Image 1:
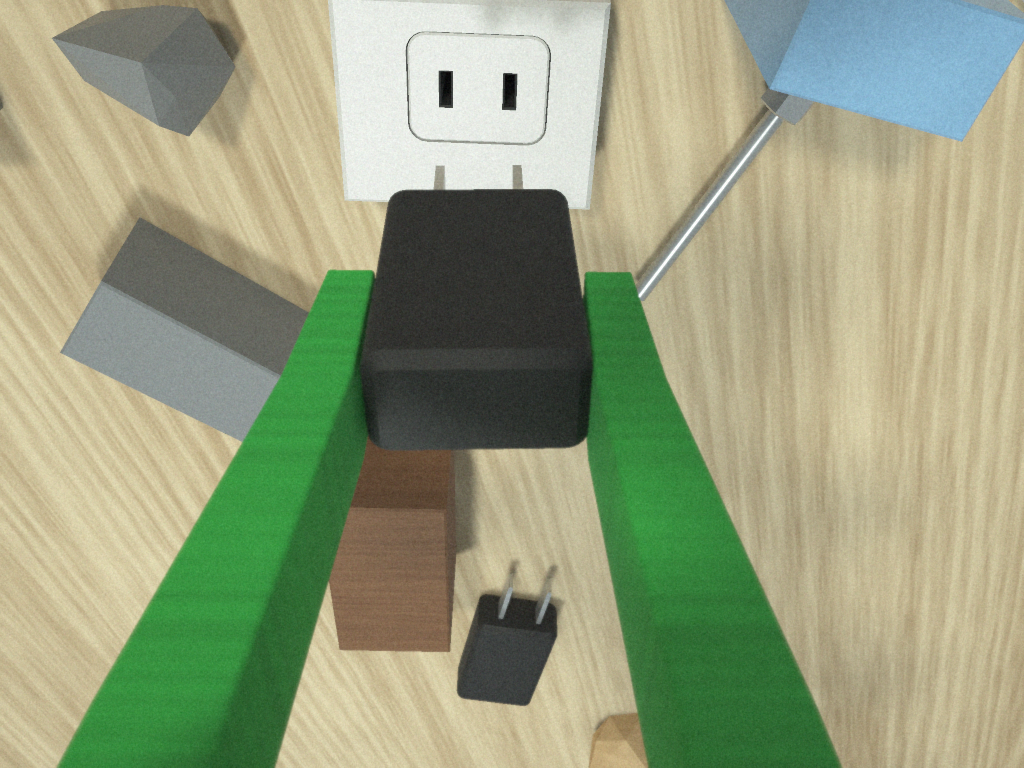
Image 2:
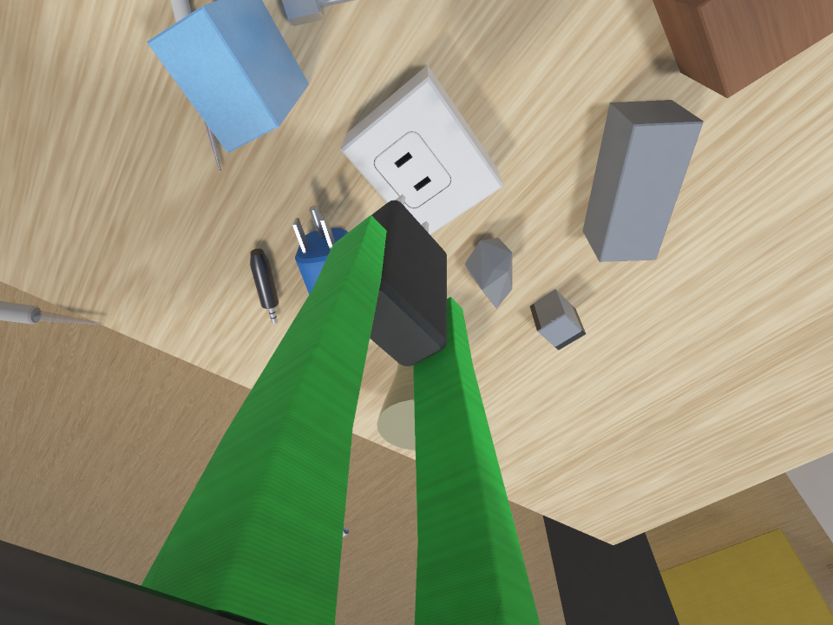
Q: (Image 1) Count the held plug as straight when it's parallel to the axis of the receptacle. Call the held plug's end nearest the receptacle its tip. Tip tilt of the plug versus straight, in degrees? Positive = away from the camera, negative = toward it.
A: +2°
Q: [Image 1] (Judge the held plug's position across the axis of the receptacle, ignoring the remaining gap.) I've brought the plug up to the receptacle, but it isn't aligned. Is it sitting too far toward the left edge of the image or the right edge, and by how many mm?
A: The right edge, 1.4 mm
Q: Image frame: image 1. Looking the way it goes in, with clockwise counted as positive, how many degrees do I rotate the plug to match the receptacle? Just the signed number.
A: +2
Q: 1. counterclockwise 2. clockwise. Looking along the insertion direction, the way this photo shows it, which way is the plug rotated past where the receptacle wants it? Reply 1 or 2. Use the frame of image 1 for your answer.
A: 1
